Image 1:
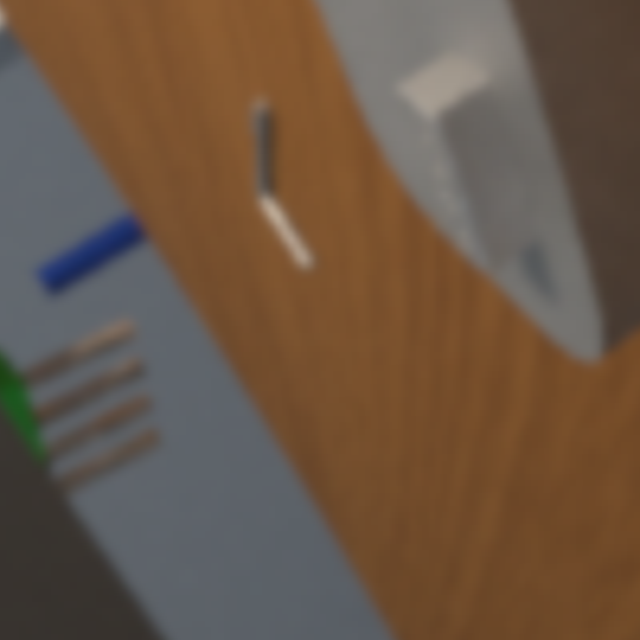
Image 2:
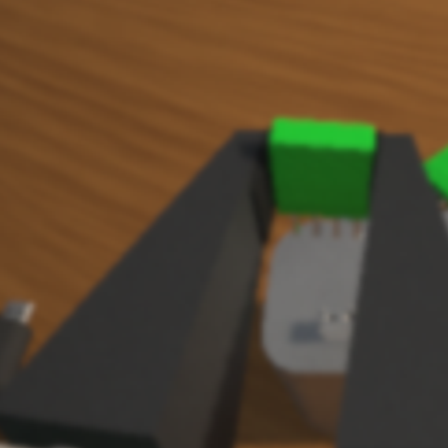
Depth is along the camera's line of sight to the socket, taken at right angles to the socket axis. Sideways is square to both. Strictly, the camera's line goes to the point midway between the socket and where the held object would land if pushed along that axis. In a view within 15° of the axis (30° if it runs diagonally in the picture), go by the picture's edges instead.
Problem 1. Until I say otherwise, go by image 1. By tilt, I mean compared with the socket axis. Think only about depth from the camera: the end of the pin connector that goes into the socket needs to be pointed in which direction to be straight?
Toward the camera

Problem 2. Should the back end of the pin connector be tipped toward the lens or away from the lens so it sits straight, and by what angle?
Away from the lens, 13°

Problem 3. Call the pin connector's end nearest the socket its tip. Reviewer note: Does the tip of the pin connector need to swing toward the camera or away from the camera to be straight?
The tip needs to swing 13° toward the camera.
